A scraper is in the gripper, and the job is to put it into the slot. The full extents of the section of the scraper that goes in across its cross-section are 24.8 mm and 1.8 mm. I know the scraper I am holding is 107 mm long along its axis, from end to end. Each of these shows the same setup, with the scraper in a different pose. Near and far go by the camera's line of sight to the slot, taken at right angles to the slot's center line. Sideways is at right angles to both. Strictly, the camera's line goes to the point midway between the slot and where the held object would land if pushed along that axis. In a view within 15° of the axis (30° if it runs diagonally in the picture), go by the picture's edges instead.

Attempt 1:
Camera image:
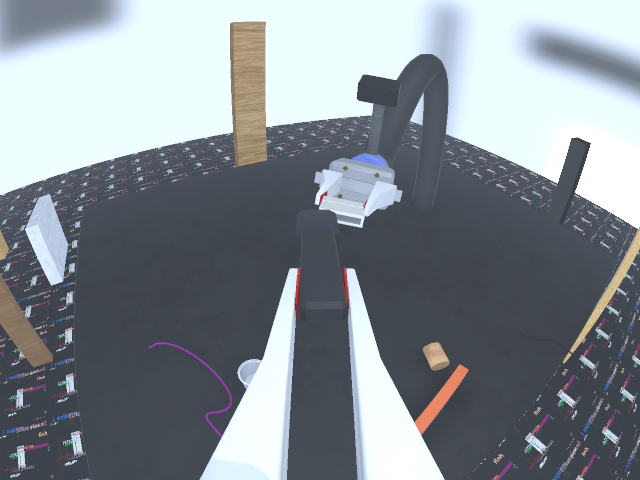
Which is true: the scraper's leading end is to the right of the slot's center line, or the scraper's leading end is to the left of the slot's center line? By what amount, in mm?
Left, 17.4 mm
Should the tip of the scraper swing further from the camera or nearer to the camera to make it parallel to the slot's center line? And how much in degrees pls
Further, 5°
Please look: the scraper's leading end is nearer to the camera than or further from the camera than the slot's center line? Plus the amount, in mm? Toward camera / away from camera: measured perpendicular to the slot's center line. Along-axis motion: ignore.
Nearer, 1.7 mm
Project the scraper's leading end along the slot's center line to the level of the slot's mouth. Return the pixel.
(316, 208)
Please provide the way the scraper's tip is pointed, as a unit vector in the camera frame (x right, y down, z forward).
[-0.06, -0.43, 0.90]

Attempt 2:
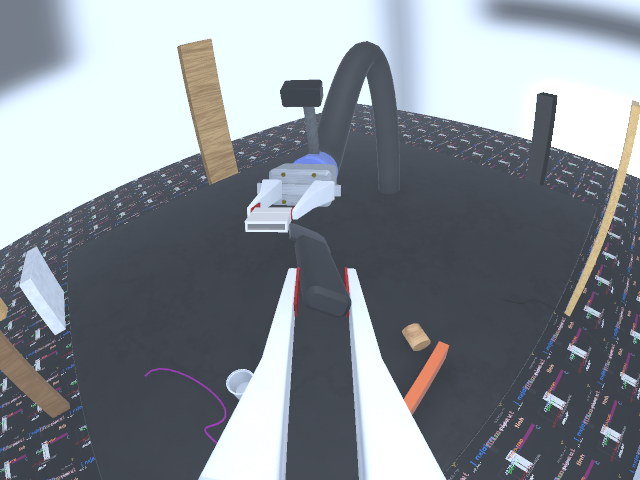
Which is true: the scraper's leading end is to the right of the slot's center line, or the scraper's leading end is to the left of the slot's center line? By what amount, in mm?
Right, 26.5 mm
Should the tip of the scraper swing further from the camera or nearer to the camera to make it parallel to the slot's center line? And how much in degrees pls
Nearer, 5°
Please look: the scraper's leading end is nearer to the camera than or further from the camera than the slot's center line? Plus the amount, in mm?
Nearer, 12.7 mm
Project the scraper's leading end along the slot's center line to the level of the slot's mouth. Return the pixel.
(306, 223)
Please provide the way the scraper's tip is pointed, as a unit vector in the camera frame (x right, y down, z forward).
[-0.14, -0.28, 0.95]

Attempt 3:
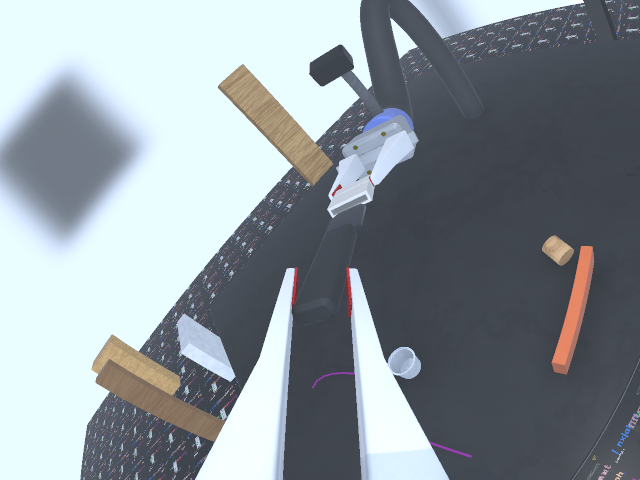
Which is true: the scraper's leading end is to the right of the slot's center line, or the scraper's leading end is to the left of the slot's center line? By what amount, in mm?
Right, 1.2 mm
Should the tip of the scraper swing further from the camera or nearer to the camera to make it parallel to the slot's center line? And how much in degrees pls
0°
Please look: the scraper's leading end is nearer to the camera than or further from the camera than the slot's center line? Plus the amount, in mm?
Nearer, 1.7 mm
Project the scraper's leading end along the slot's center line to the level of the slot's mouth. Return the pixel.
(351, 203)
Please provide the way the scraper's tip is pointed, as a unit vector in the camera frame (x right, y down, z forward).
[0.18, -0.44, 0.88]

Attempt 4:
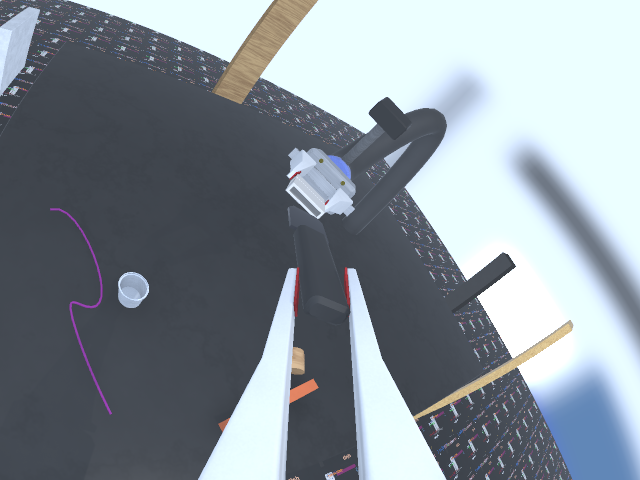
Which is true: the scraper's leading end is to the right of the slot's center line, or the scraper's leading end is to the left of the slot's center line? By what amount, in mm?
Right, 0.1 mm
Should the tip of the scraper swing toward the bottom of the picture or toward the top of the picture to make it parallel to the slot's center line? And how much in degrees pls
Down, 5°
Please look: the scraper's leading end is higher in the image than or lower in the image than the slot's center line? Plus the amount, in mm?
Lower, 3.1 mm
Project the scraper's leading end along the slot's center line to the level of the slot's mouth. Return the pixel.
(305, 206)
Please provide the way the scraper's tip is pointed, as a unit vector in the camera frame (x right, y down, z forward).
[-0.15, -0.42, 0.90]

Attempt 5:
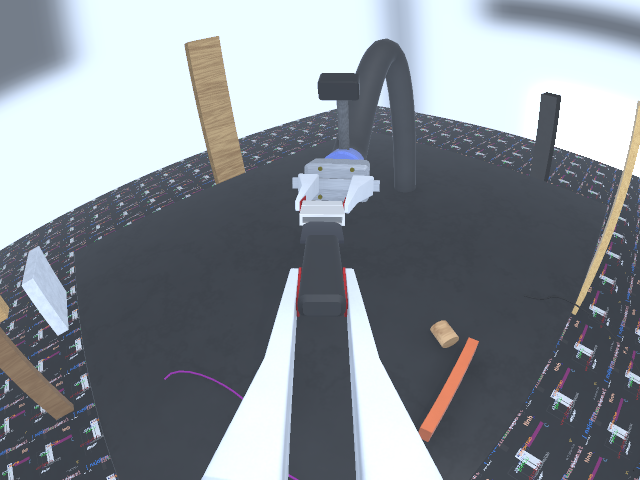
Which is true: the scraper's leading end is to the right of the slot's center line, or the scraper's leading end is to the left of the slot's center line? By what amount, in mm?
0.0 mm
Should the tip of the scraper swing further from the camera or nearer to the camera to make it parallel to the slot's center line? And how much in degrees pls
0°
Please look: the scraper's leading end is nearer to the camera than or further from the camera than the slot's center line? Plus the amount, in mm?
0.0 mm
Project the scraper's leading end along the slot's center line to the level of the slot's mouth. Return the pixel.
(322, 220)
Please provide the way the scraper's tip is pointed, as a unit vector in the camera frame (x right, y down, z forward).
[-0.02, -0.33, 0.94]

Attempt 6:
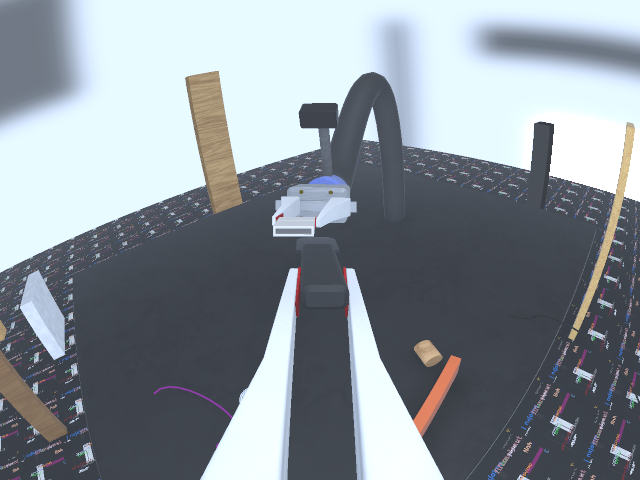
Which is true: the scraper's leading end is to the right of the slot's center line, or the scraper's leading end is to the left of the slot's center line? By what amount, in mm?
Right, 17.4 mm
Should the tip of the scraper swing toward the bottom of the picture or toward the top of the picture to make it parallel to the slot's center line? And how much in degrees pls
Up, 1°
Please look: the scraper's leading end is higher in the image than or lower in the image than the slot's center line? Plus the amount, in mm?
Higher, 1.1 mm
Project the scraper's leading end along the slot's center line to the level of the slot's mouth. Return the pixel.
(316, 229)
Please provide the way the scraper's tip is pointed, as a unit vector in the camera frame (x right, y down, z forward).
[-0.07, -0.20, 0.98]

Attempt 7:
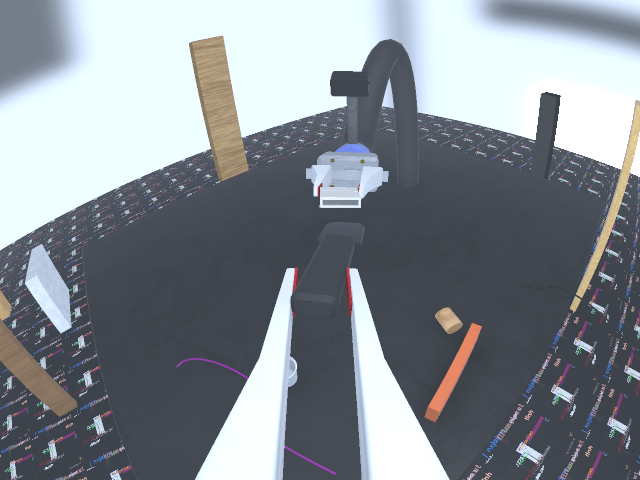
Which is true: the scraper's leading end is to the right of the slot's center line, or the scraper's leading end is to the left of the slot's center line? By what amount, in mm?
Right, 2.6 mm
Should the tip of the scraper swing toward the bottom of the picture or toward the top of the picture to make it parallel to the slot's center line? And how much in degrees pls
0°
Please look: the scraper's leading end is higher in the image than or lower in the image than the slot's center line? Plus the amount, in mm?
Lower, 6.5 mm
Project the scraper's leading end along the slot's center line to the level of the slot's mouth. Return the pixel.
(343, 211)
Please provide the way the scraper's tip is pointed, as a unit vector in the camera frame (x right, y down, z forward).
[0.17, -0.32, 0.93]

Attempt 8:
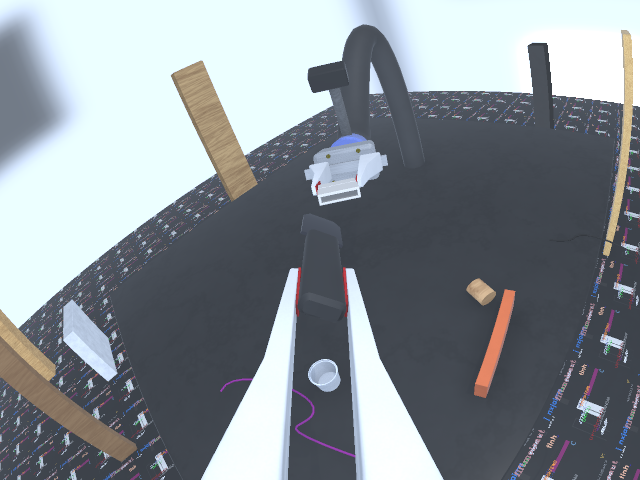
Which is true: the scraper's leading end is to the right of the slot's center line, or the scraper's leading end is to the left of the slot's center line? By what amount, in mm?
Left, 12.9 mm
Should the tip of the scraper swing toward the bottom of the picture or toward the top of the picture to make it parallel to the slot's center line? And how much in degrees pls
Down, 2°
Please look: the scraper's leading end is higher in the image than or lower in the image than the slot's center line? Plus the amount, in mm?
Lower, 9.6 mm
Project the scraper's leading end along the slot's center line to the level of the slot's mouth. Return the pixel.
(321, 208)
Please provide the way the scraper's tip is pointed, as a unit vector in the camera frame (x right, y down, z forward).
[-0.02, -0.36, 0.93]
